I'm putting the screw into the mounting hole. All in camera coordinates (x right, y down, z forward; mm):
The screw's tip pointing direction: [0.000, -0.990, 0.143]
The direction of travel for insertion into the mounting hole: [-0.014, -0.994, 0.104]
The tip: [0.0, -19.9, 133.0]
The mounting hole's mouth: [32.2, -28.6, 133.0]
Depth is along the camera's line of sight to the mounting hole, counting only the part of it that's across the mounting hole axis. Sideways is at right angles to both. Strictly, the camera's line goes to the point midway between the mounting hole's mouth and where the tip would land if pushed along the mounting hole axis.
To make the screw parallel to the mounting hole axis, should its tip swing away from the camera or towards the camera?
towards
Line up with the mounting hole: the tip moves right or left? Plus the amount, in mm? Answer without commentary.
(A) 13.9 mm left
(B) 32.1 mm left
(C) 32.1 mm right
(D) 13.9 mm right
C
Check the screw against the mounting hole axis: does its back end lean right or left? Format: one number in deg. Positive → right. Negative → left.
-1
